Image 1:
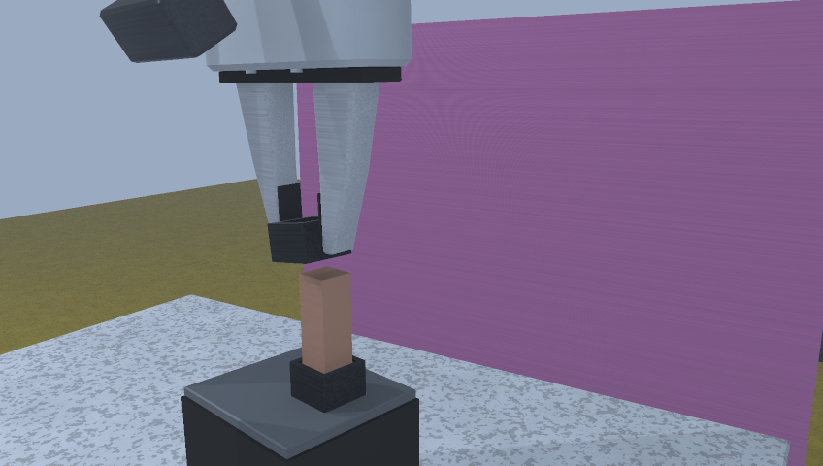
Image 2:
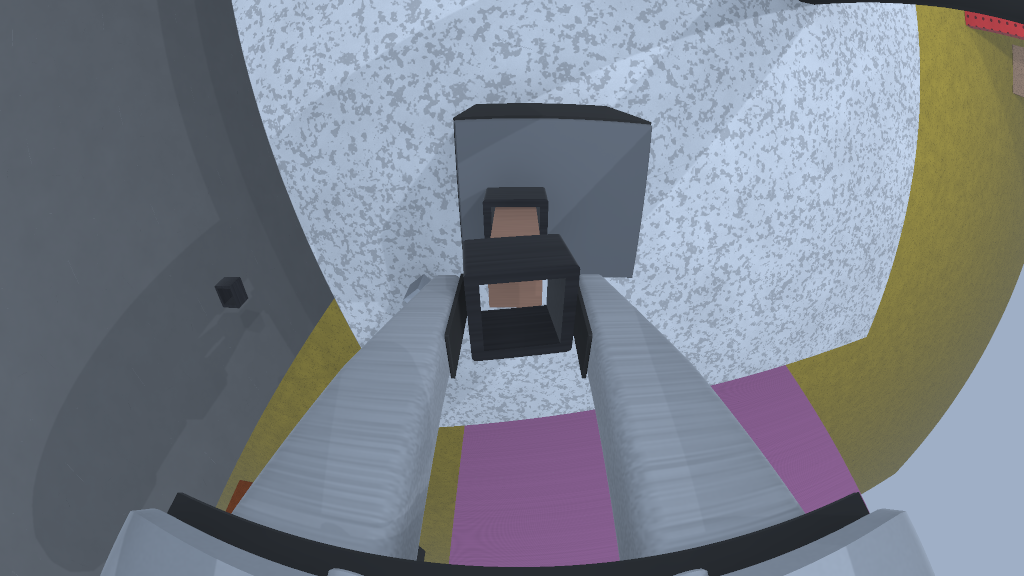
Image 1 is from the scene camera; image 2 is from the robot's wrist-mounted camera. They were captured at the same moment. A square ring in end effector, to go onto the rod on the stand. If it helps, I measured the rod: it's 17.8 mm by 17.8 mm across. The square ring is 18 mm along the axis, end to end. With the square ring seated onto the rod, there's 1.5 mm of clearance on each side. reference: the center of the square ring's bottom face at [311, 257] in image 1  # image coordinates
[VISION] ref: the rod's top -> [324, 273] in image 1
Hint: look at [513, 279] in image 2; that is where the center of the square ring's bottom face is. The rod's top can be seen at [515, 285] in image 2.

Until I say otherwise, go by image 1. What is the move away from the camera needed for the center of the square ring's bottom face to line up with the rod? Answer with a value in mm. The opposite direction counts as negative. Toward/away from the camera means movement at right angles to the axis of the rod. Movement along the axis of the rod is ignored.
5.3

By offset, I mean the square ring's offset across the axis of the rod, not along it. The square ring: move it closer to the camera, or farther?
Farther

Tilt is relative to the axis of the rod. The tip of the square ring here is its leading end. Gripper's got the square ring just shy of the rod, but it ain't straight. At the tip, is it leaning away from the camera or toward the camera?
Toward

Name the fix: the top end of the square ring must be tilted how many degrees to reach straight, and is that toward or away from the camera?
7 degrees toward the camera

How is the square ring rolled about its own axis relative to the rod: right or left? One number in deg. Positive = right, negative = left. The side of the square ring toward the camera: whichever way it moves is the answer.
0
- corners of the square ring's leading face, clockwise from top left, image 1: [270, 262], [317, 252], [352, 253], [306, 264]
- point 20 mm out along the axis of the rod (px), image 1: [323, 233]
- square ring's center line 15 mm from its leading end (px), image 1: [308, 226]
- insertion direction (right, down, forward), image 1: [0.00, 0.98, 0.21]
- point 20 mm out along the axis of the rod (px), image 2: [514, 322]
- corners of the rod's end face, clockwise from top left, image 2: [486, 261], [543, 261], [541, 307], [489, 307]
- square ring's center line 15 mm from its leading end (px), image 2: [520, 308]
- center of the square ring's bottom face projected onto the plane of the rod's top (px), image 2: [513, 264]
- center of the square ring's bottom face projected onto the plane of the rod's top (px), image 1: [312, 276]

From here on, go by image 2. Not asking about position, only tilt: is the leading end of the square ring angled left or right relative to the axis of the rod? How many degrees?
left, 8 degrees
